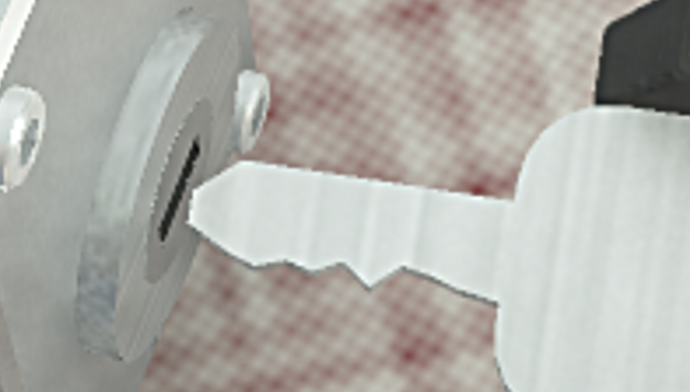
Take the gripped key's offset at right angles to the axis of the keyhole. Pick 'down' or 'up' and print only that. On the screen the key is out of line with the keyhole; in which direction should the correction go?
up
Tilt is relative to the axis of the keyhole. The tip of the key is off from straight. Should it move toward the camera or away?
away
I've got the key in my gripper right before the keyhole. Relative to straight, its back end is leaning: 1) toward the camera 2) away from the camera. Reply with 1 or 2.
2
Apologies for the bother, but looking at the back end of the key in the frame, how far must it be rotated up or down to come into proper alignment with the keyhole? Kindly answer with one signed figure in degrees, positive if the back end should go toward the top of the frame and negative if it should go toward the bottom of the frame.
-7.6°
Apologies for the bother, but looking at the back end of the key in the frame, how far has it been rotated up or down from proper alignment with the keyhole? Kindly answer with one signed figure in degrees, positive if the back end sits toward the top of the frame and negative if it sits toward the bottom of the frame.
+7.6°
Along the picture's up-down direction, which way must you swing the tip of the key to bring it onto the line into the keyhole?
Upward
